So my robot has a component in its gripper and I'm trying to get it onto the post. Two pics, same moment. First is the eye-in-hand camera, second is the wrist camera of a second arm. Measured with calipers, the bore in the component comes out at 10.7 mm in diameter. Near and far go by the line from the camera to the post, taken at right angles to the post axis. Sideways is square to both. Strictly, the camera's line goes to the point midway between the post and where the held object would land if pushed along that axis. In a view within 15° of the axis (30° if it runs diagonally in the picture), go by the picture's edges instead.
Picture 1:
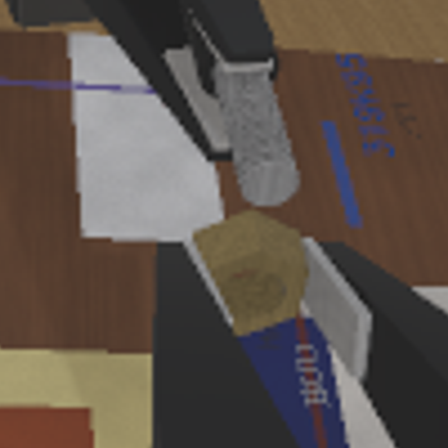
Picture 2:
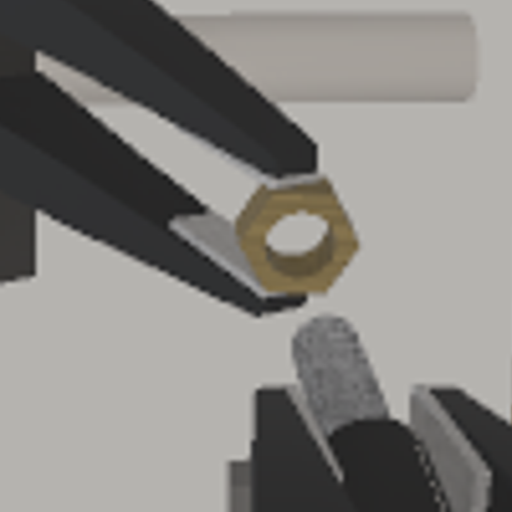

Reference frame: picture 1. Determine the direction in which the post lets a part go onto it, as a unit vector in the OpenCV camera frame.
[0.02, -0.67, 0.74]
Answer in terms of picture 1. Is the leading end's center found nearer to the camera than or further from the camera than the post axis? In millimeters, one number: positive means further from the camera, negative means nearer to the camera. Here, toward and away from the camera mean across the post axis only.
-3.7
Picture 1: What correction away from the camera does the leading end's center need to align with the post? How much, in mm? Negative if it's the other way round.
3.7
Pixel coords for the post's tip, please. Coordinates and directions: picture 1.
(270, 185)
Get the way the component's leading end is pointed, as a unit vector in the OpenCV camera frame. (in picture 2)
[-0.04, 0.48, -0.87]
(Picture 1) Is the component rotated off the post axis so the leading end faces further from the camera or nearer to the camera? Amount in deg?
nearer, 2°
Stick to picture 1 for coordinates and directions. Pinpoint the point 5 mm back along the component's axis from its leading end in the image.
(246, 277)
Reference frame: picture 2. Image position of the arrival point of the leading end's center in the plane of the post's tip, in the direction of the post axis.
(319, 296)
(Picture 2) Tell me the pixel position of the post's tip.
(324, 344)
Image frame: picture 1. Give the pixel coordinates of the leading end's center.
(241, 252)
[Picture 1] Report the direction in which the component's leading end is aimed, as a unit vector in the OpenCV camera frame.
[0.03, -0.70, 0.72]
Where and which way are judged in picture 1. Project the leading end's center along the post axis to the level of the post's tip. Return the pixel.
(225, 178)
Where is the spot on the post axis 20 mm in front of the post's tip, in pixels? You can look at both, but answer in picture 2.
(301, 281)
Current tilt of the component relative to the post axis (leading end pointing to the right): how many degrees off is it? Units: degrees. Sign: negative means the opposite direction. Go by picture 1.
1
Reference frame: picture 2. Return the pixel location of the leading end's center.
(300, 246)
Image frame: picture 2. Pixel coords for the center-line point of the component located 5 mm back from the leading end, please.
(296, 232)
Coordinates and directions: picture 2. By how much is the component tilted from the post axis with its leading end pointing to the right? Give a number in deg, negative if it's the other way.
-2
